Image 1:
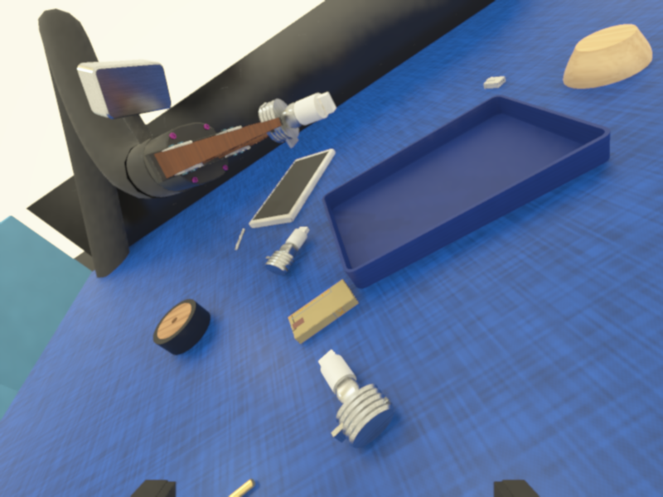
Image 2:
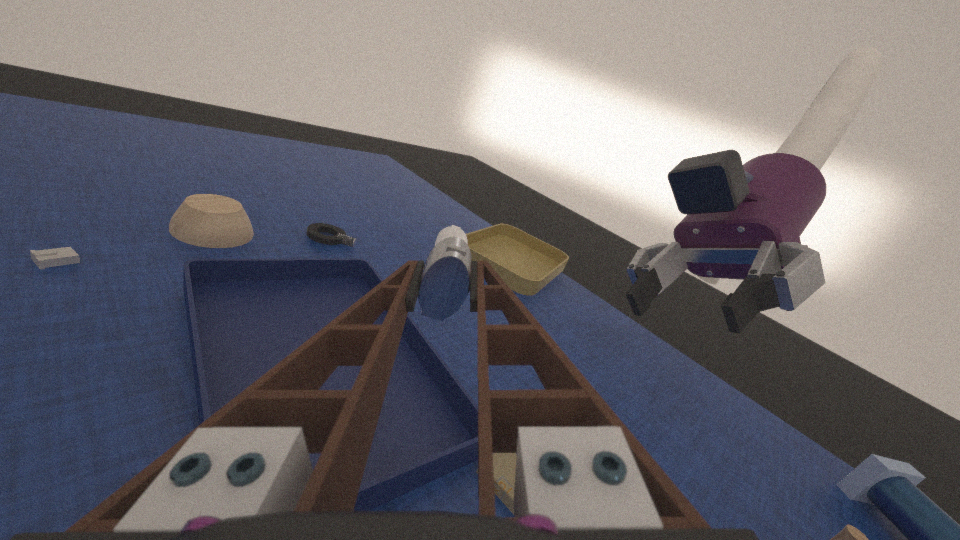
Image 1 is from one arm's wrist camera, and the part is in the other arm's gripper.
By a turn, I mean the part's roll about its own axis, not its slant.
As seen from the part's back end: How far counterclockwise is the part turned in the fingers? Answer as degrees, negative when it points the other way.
-18.9
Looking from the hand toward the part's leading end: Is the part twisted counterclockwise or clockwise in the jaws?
Clockwise
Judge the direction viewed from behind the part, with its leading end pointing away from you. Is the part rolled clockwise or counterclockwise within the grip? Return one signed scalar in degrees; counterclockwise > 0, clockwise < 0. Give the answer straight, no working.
-18.9
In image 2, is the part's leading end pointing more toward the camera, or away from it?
Away
